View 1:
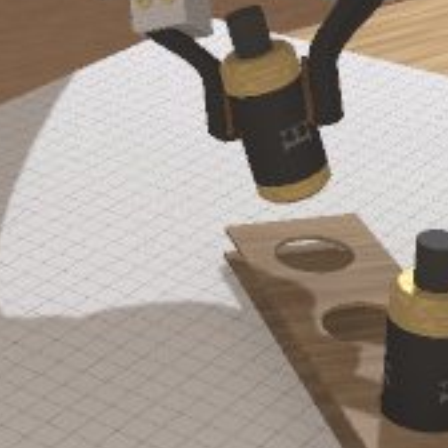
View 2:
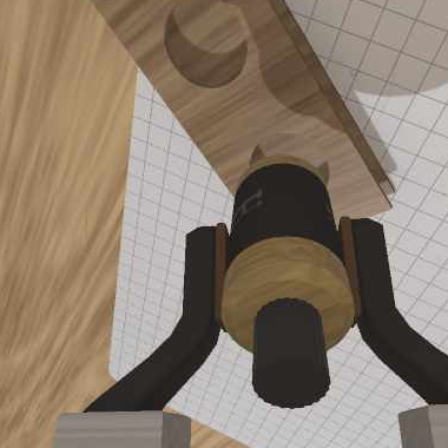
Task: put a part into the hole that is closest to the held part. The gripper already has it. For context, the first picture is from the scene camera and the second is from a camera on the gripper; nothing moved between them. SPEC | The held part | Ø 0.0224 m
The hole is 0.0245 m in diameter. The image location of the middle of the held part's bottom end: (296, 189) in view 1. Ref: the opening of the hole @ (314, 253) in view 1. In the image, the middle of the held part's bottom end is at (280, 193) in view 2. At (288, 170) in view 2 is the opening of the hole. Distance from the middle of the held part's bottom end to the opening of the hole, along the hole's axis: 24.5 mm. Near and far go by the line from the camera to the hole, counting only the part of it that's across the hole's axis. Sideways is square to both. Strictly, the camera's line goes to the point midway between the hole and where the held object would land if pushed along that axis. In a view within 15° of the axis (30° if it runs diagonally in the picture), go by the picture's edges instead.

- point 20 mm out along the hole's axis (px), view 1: (317, 194)
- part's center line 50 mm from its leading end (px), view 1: (249, 34)
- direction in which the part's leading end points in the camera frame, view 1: [0.30, 0.90, 0.32]
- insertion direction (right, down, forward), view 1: [-0.01, 0.93, 0.37]
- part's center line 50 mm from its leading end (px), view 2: (289, 348)
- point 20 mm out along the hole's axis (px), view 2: (269, 206)
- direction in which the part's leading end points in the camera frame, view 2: [0.04, -0.51, 0.86]
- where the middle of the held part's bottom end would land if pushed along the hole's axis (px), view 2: (304, 148)
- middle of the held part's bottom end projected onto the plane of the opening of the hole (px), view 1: (292, 262)
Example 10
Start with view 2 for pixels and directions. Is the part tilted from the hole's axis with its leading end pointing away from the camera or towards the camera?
away
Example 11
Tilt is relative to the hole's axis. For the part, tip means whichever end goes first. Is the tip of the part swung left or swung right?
It's swung left.
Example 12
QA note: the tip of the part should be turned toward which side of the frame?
Right
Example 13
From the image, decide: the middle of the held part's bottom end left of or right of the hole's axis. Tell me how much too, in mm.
right, 1 mm
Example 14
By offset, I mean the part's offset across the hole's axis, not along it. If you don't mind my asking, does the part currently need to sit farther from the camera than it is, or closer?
farther
